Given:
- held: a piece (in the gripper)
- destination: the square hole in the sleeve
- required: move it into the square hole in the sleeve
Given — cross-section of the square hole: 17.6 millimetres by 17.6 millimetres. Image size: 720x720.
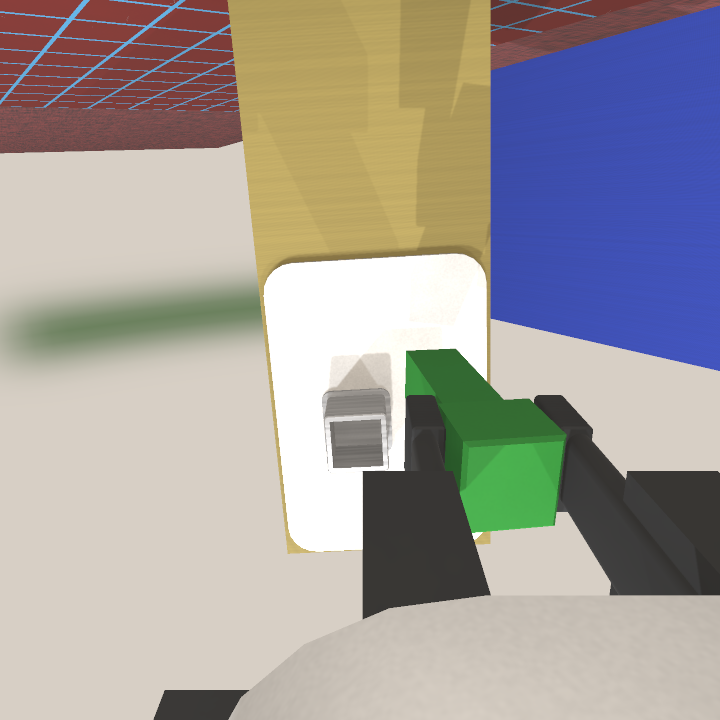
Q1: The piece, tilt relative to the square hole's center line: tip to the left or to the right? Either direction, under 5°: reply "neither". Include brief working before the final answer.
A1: Tip at [430, 373]
50 mm back along its center line: [480, 443]
If it were straight, that would be at [451, 434]
The difference has a component of 29.3 px to the right
At about 4.06 px/mm, that's 29.3 / 4.06 = 7.2 mm
Its rear end leans asin(7.2 / 50) = 8° that way, so its tip points to the left
Answer: left
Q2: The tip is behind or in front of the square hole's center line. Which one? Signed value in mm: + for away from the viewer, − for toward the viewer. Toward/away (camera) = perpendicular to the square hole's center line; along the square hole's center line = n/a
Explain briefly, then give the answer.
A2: Tip at [430, 373], square hole at [356, 444]
Gap along the axis ≈ 4.0 mm
Pushed straight in, it lands at [428, 369]
Its miss has a component of 65.7 px toward the viewer
Scale that way ≈ 2.76 px/mm
Offset = 65.7 / 2.76 = 23.8 mm
Answer: -23.8
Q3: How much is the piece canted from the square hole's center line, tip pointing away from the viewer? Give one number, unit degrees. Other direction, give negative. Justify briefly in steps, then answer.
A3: Tip at [430, 373]
50 mm back along its center line: [480, 443]
If it were straight, that would be at [451, 434]
The difference has a component of 13.7 px away from the viewer
At about 3.71 px/mm, that's 13.7 / 3.71 = 3.7 mm
Its rear end leans asin(3.7 / 50) = 4° that way, so its tip points toward the viewer
Answer: -4
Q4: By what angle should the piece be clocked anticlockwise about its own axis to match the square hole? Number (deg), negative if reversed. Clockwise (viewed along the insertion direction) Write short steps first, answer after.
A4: Across its tip, its midline runs from [405, 374] to [454, 372]
Matched to the square hole, that would run from [405, 376] to [454, 370]
So it's rolled about 3° clockwise
Answer: 3
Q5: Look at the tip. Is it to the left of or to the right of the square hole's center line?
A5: right
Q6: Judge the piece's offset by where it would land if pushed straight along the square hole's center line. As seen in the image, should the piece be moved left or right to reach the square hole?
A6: Left
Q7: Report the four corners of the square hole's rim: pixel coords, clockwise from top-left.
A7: [329, 421], [380, 419], [383, 466], [333, 468]
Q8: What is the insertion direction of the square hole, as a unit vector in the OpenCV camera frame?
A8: [0.01, -0.28, 0.96]
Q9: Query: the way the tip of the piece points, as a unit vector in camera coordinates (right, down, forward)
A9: [-0.15, -0.33, 0.93]
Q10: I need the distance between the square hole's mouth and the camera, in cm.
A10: 20.9 cm
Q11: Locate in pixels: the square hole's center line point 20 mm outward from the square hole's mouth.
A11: [355, 470]
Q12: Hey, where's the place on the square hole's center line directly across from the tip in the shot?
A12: [356, 449]
